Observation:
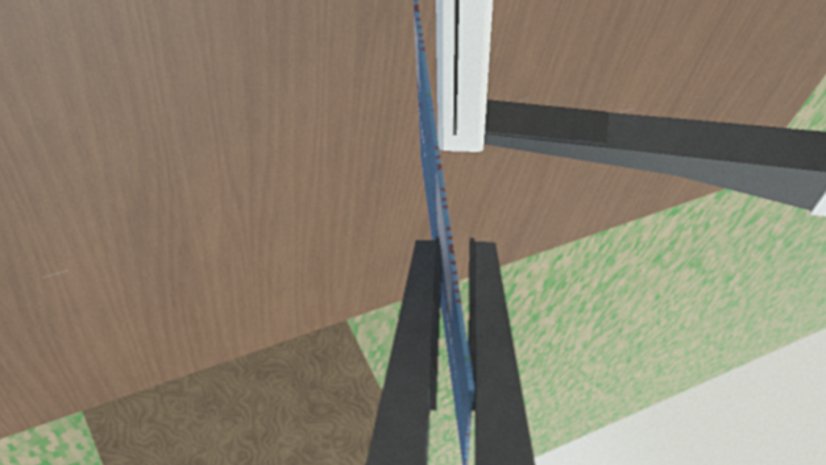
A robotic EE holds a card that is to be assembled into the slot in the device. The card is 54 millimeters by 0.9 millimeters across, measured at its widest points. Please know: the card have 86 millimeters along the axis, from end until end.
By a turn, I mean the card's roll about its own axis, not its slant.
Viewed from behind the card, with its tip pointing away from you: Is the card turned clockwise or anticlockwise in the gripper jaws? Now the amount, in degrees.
0.1° anticlockwise
